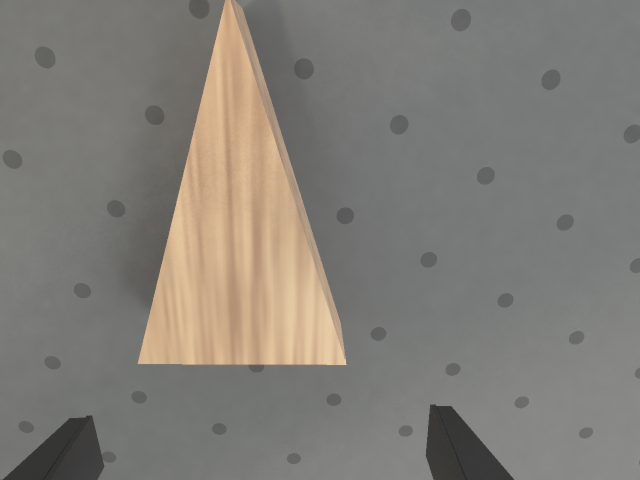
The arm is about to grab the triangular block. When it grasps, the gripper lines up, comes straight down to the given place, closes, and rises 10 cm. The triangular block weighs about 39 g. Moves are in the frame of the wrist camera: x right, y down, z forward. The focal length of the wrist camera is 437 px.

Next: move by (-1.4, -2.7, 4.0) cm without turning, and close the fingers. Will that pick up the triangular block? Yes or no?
Yes

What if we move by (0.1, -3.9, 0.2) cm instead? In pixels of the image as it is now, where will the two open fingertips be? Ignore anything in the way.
(109, 242) and (429, 234)

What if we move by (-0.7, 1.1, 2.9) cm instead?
(128, 432) and (375, 424)
